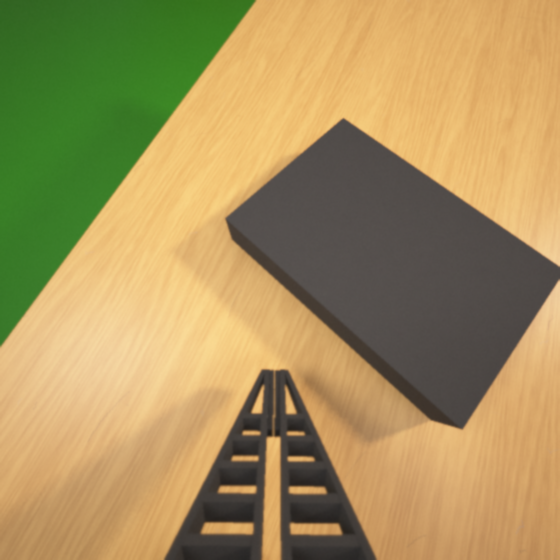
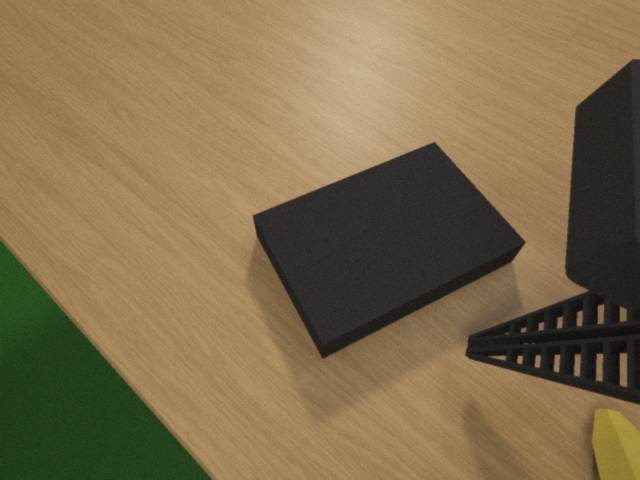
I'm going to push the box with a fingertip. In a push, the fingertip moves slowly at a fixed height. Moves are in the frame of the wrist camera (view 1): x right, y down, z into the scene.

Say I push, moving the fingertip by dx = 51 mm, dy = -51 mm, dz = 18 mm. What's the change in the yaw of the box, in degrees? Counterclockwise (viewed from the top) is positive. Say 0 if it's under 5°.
0
